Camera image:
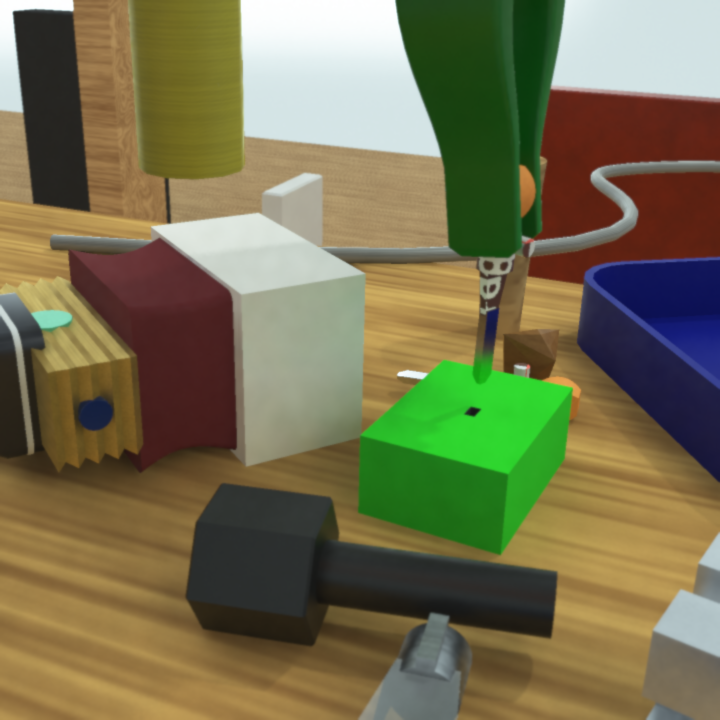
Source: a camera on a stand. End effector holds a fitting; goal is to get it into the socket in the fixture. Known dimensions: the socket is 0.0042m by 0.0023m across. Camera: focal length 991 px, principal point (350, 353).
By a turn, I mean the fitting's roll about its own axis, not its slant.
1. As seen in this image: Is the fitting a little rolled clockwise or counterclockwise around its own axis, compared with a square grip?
clockwise
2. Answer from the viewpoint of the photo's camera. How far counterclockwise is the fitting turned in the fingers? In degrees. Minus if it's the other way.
-20
